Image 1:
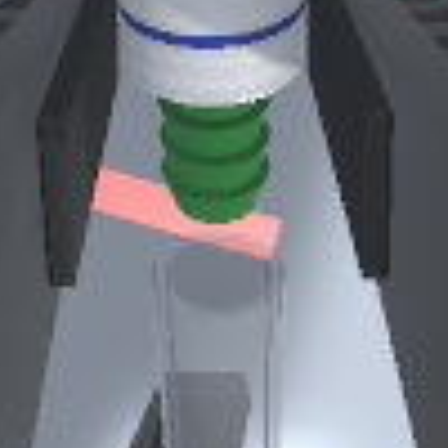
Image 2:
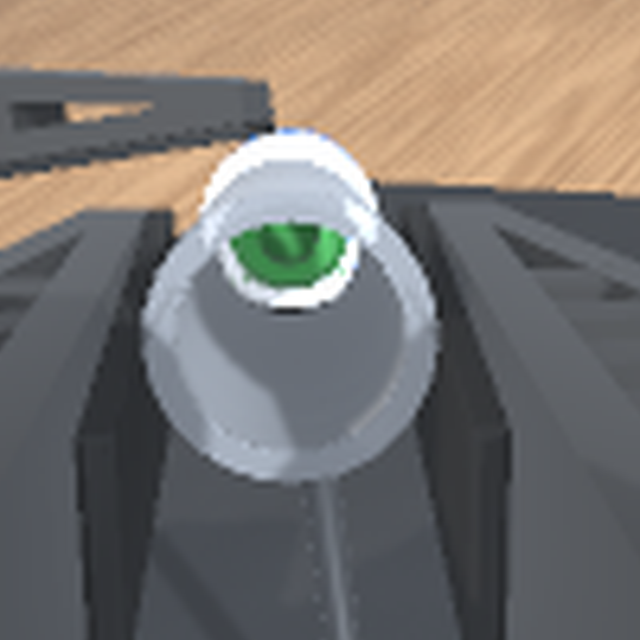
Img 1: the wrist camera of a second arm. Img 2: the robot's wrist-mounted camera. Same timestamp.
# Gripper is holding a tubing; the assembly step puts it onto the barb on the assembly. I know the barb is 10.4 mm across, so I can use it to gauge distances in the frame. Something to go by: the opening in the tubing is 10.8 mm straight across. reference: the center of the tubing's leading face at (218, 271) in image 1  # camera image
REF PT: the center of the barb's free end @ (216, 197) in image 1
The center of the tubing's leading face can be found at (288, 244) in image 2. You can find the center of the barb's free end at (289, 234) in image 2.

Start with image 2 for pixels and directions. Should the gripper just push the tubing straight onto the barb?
Yes. It's lined up and straight, so slide it straight on.
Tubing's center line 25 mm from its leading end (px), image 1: (222, 423)
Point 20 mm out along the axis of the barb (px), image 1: (219, 337)
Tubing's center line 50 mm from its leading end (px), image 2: (290, 327)
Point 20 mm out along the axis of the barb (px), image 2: (288, 255)
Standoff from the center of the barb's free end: 10.1 mm
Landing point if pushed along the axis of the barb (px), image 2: (289, 234)
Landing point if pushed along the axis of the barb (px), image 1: (216, 197)
